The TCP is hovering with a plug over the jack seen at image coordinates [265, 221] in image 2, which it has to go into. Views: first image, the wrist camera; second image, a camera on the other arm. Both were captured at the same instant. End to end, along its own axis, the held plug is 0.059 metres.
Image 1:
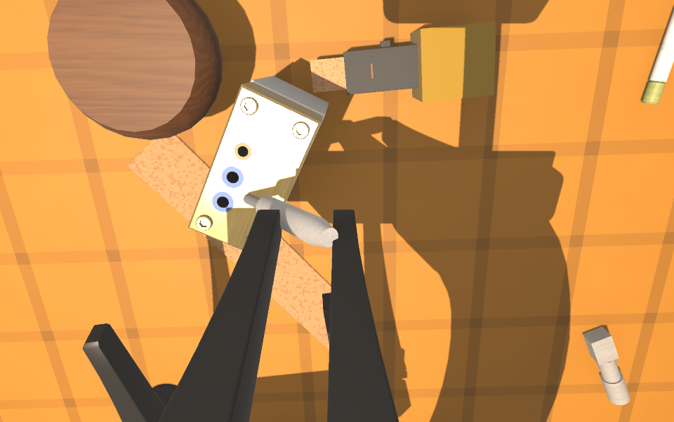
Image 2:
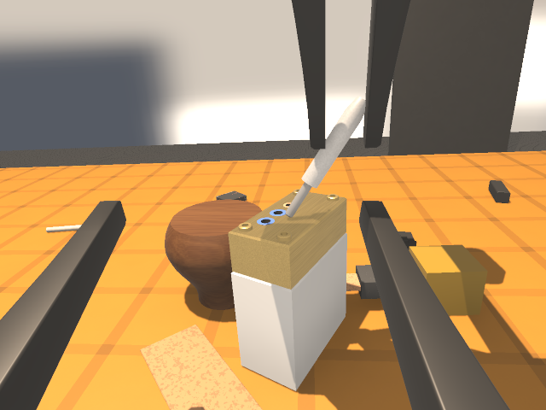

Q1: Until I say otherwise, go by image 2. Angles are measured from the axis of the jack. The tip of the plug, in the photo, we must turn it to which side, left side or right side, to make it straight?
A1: right
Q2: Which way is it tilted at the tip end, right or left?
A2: left
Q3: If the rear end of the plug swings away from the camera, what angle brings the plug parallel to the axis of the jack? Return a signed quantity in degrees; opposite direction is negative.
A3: -1
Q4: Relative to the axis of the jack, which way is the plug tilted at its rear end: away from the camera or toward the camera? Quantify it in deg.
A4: away, 1 degree
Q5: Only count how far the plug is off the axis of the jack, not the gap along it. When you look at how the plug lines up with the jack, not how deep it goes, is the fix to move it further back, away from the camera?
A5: No
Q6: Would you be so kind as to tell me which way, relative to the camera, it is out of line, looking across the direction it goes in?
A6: Away from the camera
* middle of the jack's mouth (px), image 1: (222, 202)
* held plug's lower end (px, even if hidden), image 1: (248, 198)
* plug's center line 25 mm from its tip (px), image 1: (275, 211)
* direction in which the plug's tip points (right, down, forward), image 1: [-0.55, -0.20, 0.81]
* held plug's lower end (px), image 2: (288, 215)
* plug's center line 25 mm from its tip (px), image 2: (317, 169)
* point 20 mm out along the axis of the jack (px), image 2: (262, 179)
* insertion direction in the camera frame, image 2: [0.06, 0.93, 0.36]
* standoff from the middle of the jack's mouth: 0.19 cm
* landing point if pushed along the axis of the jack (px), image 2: (288, 219)
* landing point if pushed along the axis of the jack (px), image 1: (249, 196)
